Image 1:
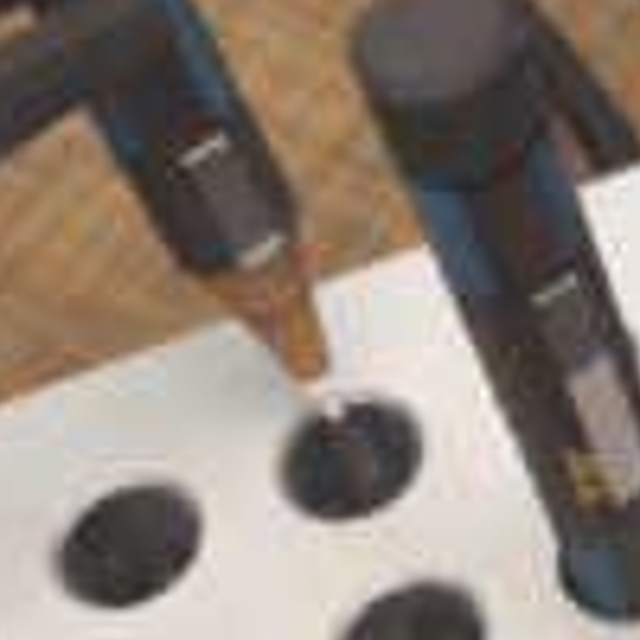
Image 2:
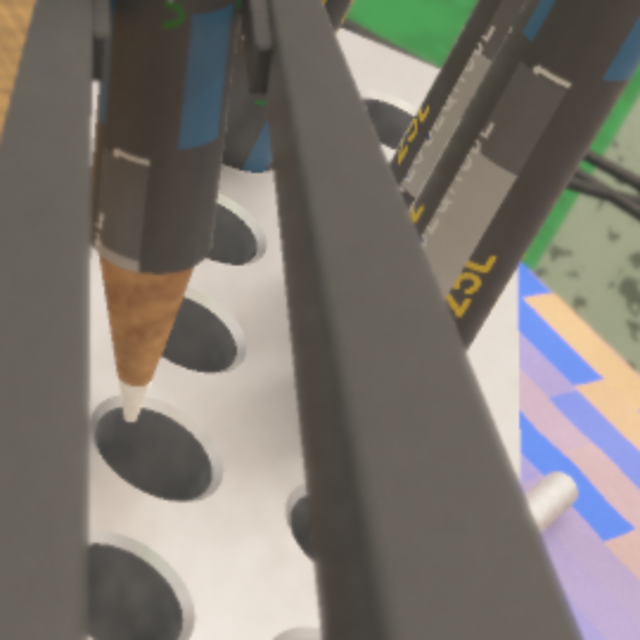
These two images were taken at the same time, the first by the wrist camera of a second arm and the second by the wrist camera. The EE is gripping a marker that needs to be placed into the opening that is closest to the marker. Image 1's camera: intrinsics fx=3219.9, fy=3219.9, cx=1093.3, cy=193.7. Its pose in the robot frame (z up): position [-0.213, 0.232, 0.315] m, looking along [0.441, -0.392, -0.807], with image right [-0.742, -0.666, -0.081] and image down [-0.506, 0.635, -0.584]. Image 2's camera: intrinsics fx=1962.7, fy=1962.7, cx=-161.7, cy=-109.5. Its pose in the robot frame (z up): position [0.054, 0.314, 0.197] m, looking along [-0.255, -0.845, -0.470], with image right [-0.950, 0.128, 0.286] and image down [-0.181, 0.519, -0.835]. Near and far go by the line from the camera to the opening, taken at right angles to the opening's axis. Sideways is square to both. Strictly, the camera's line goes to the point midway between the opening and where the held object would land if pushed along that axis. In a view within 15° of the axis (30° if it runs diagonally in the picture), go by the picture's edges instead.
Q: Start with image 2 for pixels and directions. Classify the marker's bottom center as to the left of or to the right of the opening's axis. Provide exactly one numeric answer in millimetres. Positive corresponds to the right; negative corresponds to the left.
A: -4
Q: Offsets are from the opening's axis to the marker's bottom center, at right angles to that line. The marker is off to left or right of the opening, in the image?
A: Left
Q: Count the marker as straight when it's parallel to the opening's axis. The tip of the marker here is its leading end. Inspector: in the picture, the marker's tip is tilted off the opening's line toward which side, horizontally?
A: Right
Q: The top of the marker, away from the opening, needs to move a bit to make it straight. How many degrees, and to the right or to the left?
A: 15° to the right
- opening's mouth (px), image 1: [349, 455]
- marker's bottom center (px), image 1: [337, 414]
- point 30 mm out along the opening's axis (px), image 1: [256, 275]
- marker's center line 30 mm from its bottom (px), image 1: [206, 177]
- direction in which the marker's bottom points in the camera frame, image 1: [0.23, 0.74, 0.63]
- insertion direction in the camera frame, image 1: [0.08, 0.58, 0.81]
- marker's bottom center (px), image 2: [130, 418]
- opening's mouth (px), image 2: [156, 446]
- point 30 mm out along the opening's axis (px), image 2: [268, 229]
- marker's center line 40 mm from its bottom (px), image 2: [163, 96]
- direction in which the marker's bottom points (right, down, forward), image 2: [-0.01, 0.89, 0.46]
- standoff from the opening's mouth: 2 mm
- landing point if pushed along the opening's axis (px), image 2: [124, 430]
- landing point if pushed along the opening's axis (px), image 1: [342, 424]
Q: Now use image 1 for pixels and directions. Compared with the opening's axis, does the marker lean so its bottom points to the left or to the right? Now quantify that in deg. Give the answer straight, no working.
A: right, 1°
